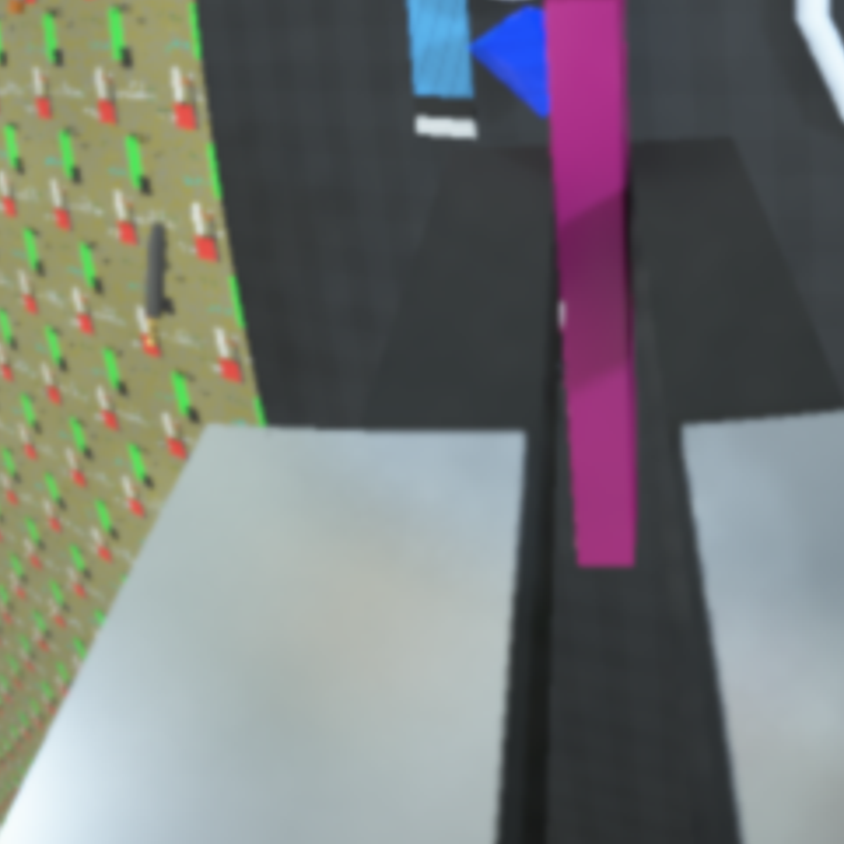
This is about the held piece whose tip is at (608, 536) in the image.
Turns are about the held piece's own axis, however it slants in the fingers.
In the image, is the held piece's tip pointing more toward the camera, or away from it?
Away
